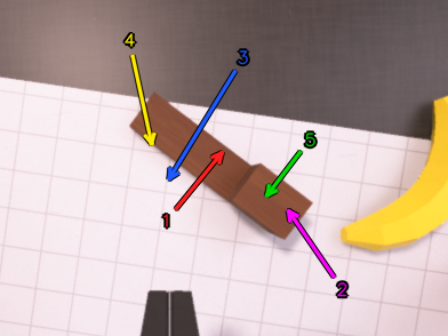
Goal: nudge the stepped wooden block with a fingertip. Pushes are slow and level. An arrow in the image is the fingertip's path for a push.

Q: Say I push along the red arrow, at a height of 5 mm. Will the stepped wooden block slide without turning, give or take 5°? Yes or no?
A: No
